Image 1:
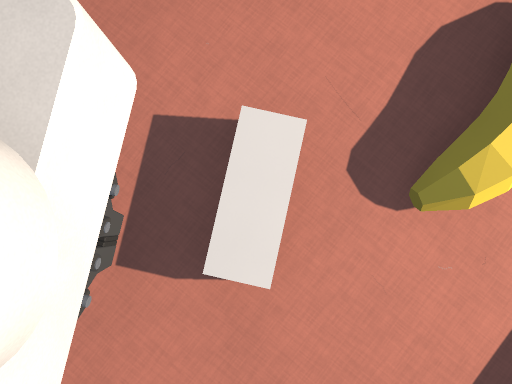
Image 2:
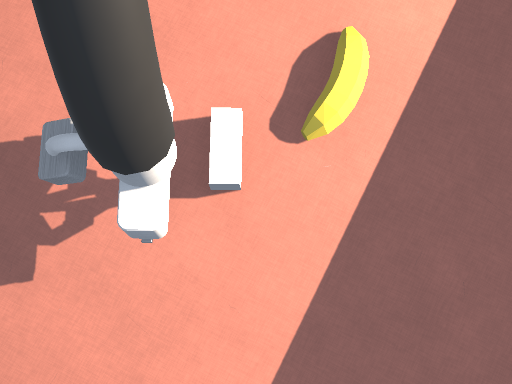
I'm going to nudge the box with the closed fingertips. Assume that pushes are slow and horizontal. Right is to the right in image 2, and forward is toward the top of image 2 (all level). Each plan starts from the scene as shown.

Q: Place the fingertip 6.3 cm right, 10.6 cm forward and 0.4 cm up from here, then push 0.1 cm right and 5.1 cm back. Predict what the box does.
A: It slides along with almost no turn.

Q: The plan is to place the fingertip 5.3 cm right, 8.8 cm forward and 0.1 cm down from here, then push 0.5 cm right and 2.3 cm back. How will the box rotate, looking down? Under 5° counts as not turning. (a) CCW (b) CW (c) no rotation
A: c

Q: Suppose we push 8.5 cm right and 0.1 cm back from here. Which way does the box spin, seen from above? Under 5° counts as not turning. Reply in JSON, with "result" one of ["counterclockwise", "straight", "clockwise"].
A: {"result": "counterclockwise"}

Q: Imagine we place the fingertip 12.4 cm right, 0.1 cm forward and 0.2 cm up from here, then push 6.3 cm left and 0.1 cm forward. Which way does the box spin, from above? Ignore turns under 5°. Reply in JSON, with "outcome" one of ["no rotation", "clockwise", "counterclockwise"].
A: {"outcome": "clockwise"}

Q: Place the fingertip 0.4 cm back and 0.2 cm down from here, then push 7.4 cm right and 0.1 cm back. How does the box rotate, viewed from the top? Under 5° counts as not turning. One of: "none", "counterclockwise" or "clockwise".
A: counterclockwise

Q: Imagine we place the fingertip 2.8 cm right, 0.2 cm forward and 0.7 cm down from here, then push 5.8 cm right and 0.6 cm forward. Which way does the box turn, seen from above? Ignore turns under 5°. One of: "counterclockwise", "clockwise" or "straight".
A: counterclockwise
